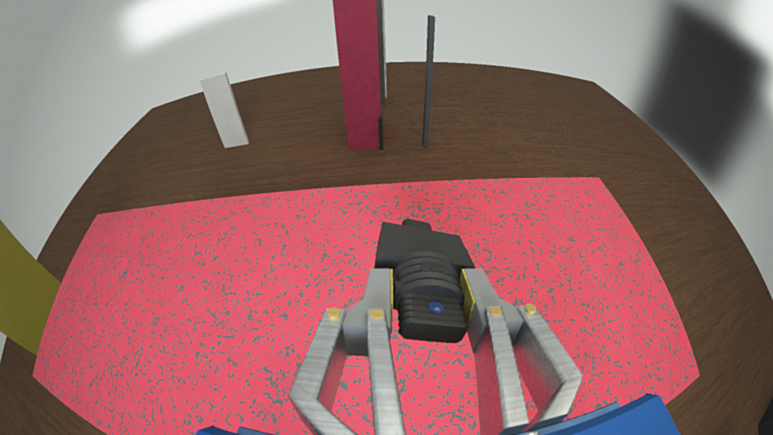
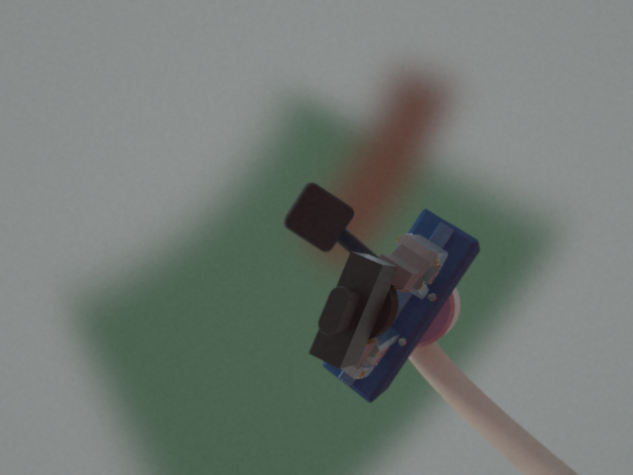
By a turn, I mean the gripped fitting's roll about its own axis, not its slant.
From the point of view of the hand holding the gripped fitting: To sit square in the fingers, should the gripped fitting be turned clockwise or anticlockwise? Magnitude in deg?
11° anticlockwise

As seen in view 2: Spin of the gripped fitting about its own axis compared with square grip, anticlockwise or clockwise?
anticlockwise
